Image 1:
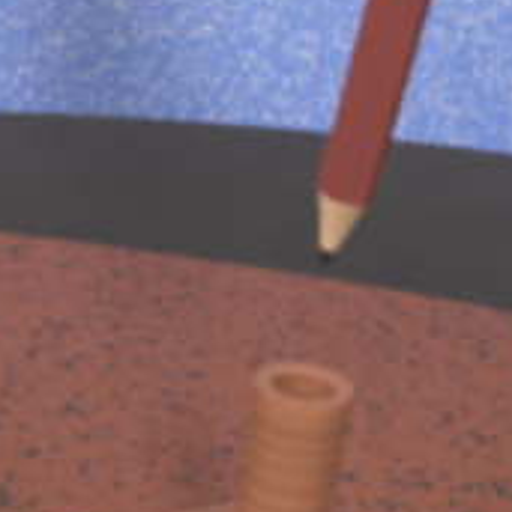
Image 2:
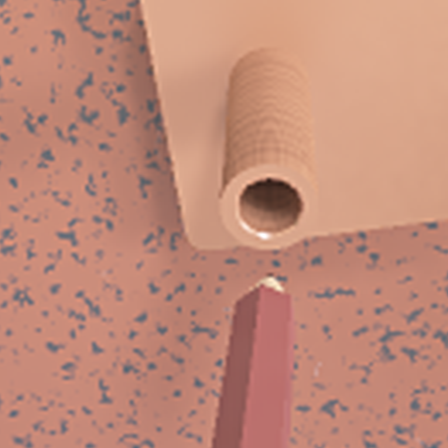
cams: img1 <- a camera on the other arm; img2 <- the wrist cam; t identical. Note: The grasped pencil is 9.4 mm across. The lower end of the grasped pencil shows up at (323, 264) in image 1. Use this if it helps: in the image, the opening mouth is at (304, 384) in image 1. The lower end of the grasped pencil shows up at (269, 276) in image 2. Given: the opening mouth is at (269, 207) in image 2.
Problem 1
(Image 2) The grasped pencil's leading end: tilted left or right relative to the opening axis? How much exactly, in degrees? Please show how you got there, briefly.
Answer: Leading end at (269, 276)
30 mm back along its center line: (259, 371)
If it were straight, that would be at (270, 406)
The difference has a component of 10.5 px left
At about 7.62 px/mm, that's 10.5 / 7.62 = 1.4 mm
Its tail end leans asin(1.4 / 30) = 3° that way, so its leading end points right
Final answer: Right, 3 degrees
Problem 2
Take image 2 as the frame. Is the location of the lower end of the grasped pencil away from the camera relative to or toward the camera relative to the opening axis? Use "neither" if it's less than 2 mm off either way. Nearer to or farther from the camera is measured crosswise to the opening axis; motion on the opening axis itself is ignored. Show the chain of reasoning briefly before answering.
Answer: Image 2: leading end at (269, 276), opening at (269, 207)
Image 1: leading end at (323, 264), opening at (304, 384)
Let g be the gap along the axis, d the offset away from image 2's camera, and s the offset to the right in image 2
s ≈ 0.0 mm
In image 2 it looks 10.5 mm out along the axis: 0.51 g + 0.86 d = 10.5
In image 1 it looks 19.4 mm out along the axis: 0.9 g + 0.36 d - 0.24 s = 19.4
Solving: g = 21.9 mm, d = -0.8 mm
Final answer: neither
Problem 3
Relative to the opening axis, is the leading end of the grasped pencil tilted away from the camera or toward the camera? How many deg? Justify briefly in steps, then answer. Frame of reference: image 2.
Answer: Leading end at (269, 276)
30 mm back along its center line: (259, 371)
If it were straight, that would be at (270, 406)
The difference has a component of 32.1 px toward the camera
At about 6.2 px/mm, that's 32.1 / 6.2 = 5.2 mm
Its tail end leans asin(5.2 / 30) = 10° that way, so its leading end points away from the camera
Final answer: Away, 10 degrees
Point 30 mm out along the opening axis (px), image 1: (328, 214)
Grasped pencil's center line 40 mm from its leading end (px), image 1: (390, 30)
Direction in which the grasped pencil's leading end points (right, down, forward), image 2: [-0.01, -0.21, 0.98]
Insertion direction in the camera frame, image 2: [-0.05, -0.37, 0.93]
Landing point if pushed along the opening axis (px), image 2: (269, 204)
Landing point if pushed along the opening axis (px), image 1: (306, 385)
